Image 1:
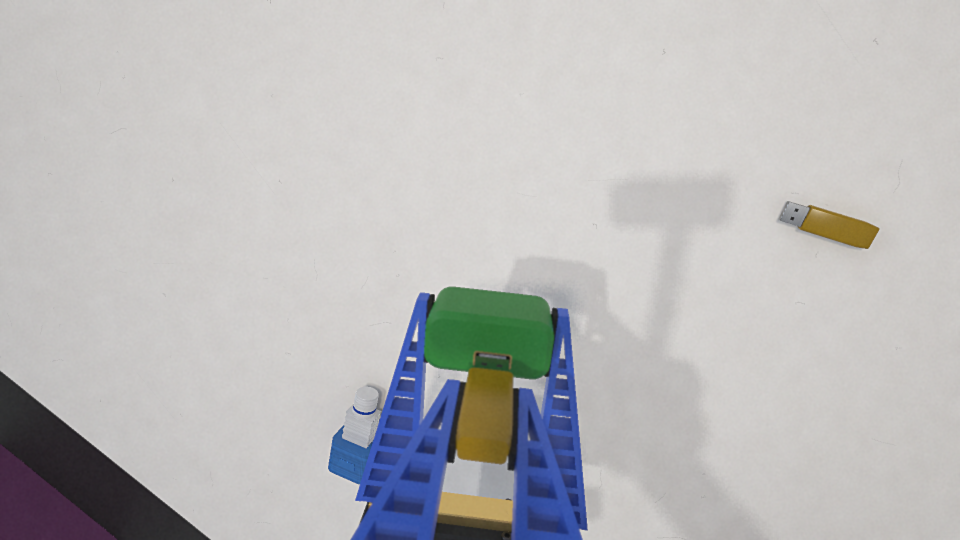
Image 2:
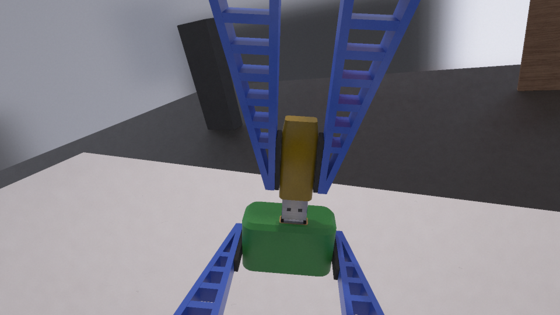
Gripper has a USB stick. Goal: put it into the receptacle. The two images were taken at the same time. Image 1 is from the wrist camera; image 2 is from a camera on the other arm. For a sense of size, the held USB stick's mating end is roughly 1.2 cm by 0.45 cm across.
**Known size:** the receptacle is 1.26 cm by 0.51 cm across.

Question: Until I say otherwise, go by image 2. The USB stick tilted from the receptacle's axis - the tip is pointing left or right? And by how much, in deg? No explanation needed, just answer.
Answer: 0 deg
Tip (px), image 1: (492, 363)
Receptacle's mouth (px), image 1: (492, 360)
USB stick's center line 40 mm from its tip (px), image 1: (484, 429)
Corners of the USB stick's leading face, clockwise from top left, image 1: (475, 355), (509, 359), (508, 370), (474, 366)
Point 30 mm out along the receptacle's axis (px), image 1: (487, 406)
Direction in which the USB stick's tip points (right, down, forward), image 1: [0.07, -0.30, 0.95]
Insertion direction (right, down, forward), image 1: [0.07, -0.30, 0.95]
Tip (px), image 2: (293, 217)
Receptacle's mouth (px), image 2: (293, 220)
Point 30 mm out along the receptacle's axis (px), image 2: (297, 165)
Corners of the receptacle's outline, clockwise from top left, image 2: (281, 216), (306, 218), (306, 224), (280, 222)
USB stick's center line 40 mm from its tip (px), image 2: (299, 140)
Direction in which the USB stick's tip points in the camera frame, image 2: [-0.04, 0.91, 0.42]
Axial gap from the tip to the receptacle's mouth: 2 mm
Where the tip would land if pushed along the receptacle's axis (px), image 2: (293, 220)
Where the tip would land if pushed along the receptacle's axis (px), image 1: (492, 360)
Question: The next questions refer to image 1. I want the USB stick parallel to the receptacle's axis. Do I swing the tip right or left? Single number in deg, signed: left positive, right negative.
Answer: 0
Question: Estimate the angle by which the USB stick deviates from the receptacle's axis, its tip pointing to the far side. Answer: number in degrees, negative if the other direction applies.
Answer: 0
